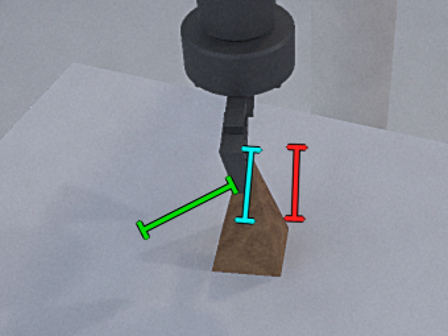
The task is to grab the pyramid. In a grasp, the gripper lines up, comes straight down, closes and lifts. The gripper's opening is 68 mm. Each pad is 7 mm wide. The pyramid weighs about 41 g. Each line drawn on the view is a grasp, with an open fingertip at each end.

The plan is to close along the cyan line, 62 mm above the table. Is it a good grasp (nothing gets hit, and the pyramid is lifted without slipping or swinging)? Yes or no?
Yes
